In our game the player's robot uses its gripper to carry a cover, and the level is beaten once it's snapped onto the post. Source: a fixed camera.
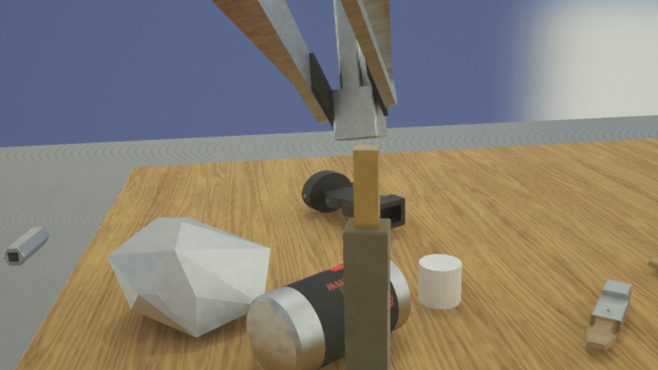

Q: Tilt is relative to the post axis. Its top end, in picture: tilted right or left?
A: left

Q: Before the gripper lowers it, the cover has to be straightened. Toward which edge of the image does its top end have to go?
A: Right

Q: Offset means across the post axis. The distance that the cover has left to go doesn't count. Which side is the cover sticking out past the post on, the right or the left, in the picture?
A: left

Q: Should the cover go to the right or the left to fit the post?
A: It should go to the right.

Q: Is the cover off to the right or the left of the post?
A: It's off to the left.

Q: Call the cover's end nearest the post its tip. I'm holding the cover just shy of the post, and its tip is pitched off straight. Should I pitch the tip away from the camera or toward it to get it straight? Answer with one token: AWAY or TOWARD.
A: AWAY

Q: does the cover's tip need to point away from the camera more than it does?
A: yes

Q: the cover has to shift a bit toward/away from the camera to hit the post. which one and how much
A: away, 11.0 mm

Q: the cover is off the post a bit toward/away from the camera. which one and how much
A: toward, 11.0 mm

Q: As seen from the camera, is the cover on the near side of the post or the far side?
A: near
